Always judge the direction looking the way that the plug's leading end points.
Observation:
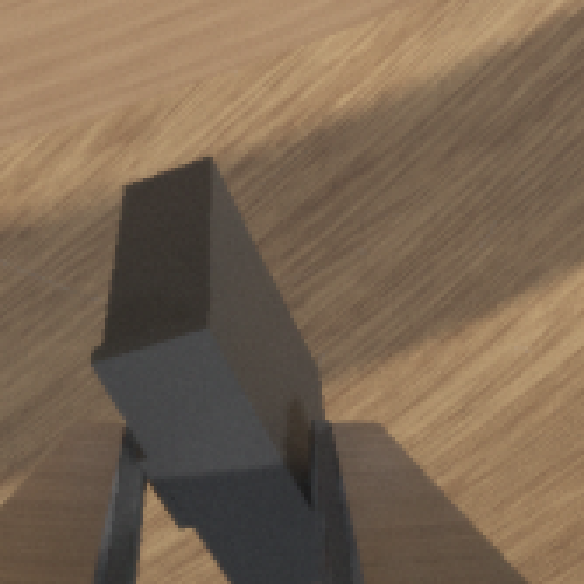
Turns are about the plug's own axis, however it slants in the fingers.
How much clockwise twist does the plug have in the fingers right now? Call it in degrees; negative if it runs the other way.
-22.7
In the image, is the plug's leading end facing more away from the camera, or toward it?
Away
